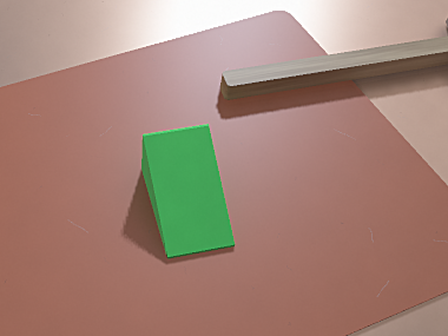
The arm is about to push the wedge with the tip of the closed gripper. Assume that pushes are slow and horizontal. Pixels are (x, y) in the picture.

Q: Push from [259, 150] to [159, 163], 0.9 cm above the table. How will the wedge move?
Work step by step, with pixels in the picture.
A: In the picture, it goes mostly left.
The center of mass is at [183, 182]. Projected to the push's height, it's at [182, 186].
The push's line passes above the center of mass.
Pushing left, above the center of mass, turns it counterclockwise.
Answer: It slides, and turns counterclockwise by about 30° (seen from above).
